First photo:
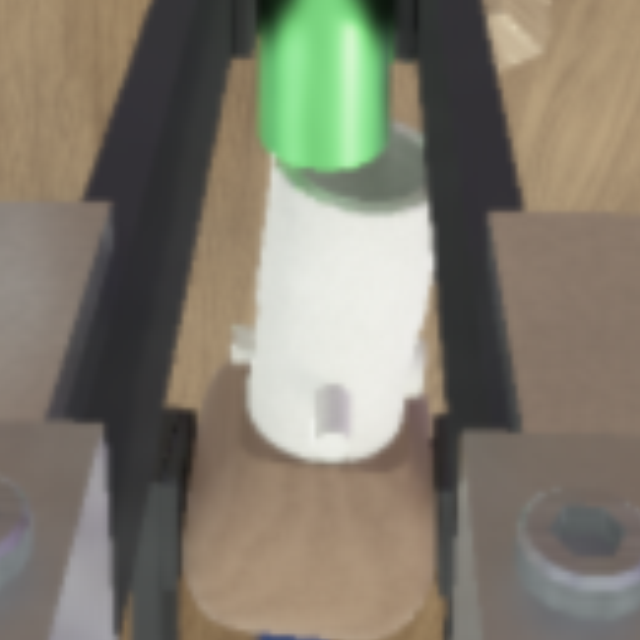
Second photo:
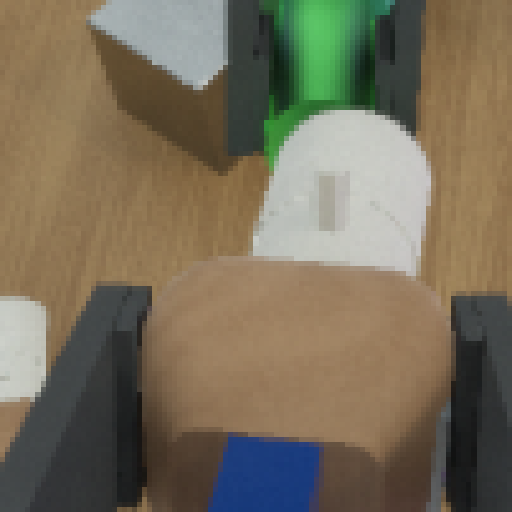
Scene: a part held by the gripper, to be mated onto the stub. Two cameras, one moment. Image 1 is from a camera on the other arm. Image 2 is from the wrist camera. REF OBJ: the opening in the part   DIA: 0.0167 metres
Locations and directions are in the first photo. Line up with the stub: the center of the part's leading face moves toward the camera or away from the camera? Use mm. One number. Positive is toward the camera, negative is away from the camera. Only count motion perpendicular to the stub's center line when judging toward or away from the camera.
1.4
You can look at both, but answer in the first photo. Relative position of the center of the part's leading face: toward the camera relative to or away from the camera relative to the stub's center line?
Away
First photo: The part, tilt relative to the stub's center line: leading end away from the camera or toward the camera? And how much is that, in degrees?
0°
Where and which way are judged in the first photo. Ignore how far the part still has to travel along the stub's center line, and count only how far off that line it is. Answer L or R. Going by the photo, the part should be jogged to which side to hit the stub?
L
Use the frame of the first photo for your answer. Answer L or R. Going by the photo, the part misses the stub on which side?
R
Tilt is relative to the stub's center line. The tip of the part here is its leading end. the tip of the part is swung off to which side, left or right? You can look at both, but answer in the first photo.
right
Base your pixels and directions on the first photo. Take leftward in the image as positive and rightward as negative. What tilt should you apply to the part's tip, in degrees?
6°
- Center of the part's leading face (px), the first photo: (362, 159)
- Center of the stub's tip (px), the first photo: (324, 131)
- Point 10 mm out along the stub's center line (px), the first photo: (324, 200)
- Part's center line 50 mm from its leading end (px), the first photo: (314, 466)
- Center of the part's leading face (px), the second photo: (352, 178)
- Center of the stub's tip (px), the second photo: (320, 150)
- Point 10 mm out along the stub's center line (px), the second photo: (319, 186)
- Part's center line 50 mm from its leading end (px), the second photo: (301, 400)
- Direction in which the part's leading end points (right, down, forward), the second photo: [0.14, -0.62, 0.77]
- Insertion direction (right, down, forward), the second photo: [0.03, -0.62, 0.78]
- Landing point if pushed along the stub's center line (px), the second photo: (352, 160)
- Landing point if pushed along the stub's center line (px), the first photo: (363, 125)
